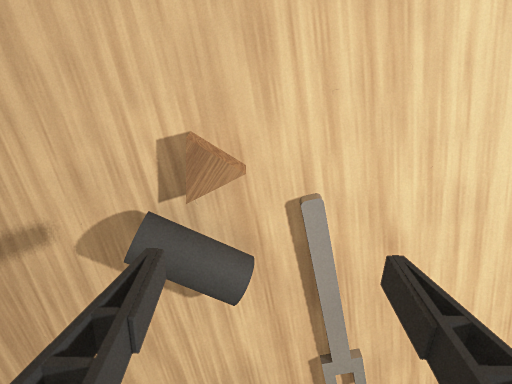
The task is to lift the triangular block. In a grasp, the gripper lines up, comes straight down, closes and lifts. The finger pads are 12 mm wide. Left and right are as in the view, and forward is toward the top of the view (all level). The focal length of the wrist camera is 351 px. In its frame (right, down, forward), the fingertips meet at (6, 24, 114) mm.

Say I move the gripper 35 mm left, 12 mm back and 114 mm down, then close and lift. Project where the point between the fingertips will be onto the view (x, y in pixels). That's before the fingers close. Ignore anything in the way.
(209, 177)

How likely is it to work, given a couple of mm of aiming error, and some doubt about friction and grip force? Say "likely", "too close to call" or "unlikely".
unlikely

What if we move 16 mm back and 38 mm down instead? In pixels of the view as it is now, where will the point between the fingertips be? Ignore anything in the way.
(269, 247)

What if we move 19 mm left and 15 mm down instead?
(221, 243)
